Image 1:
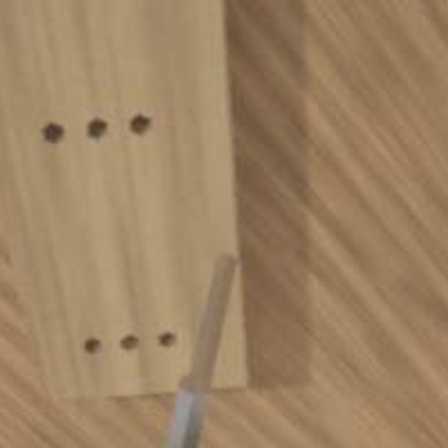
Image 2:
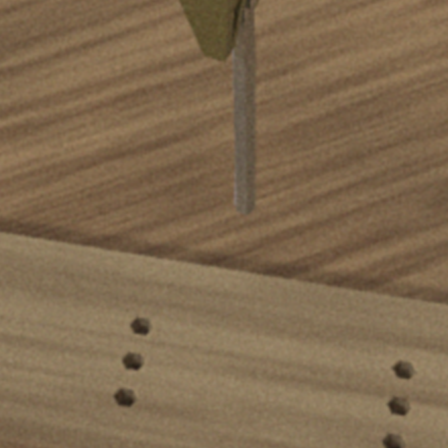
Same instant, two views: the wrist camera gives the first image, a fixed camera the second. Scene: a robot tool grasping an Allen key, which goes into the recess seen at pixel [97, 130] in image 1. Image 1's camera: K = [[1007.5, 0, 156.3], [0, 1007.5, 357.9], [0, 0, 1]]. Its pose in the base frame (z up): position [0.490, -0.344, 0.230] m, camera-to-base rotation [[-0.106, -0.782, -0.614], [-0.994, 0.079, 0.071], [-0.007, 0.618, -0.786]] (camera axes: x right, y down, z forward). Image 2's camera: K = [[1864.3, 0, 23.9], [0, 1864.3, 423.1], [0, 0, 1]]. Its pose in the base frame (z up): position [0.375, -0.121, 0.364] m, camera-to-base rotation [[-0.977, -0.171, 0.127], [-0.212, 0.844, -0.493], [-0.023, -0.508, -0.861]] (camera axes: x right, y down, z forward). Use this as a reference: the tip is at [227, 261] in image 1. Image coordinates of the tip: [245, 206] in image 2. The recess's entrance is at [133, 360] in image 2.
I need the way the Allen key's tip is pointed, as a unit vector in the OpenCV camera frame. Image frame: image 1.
[0.17, -0.57, 0.80]
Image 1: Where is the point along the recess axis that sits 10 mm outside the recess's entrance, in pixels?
[94, 153]
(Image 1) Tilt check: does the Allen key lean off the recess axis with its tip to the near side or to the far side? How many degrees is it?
Far side, 3°
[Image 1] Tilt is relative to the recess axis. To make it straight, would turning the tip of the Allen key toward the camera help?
Yes
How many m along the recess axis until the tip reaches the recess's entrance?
0.025 m
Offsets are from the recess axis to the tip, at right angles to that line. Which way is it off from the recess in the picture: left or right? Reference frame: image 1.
Right
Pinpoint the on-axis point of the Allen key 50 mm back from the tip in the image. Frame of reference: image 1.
[188, 430]
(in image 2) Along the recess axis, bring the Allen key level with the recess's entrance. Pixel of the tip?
[235, 280]
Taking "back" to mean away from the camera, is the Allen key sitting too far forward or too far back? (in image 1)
too far back
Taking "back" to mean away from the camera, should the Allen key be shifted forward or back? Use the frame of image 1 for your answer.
forward
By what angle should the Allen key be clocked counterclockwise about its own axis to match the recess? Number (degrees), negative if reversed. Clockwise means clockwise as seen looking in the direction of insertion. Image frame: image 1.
+14
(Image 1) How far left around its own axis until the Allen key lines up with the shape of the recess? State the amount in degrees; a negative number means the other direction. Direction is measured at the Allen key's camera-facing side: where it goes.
+14
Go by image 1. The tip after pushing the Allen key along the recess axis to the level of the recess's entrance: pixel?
[221, 195]
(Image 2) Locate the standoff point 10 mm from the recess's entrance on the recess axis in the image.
[135, 333]
